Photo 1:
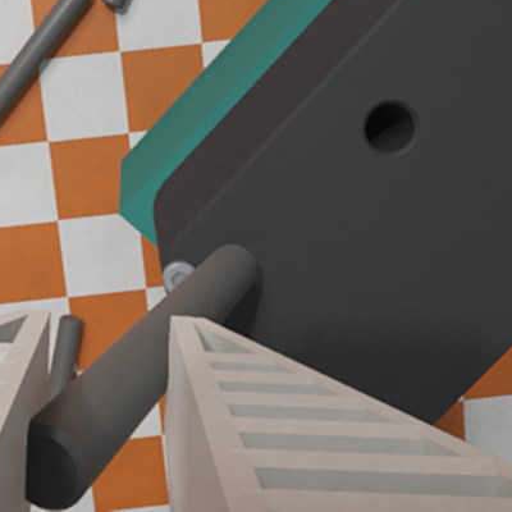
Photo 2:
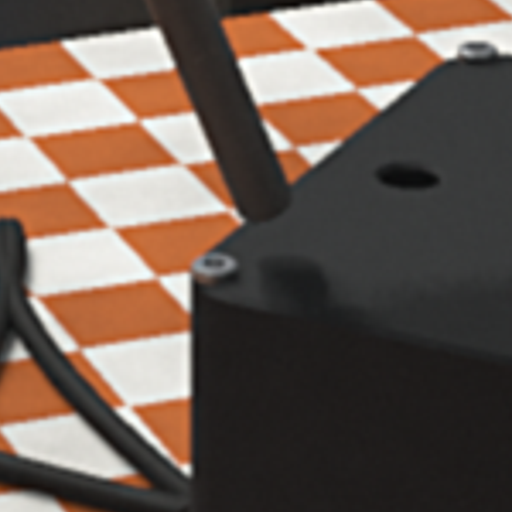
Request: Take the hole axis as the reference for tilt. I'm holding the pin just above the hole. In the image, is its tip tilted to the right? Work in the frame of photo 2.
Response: Yes

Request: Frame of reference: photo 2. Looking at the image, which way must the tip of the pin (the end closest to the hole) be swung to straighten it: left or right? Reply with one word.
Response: left

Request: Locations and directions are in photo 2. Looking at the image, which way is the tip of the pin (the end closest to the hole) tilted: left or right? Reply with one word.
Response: right

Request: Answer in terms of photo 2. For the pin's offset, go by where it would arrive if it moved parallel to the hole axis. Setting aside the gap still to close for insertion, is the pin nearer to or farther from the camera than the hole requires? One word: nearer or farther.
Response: nearer

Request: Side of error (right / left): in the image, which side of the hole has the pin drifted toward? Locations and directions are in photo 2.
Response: Left

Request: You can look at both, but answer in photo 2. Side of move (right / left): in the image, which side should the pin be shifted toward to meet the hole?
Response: Right

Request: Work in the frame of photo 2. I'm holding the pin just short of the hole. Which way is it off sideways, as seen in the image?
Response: Left.

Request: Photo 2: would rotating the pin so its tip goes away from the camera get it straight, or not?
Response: no

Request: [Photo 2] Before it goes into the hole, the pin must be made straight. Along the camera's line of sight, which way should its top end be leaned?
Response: Away from the camera

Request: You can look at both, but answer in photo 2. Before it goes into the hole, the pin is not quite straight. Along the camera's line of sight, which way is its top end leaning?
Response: Toward the camera
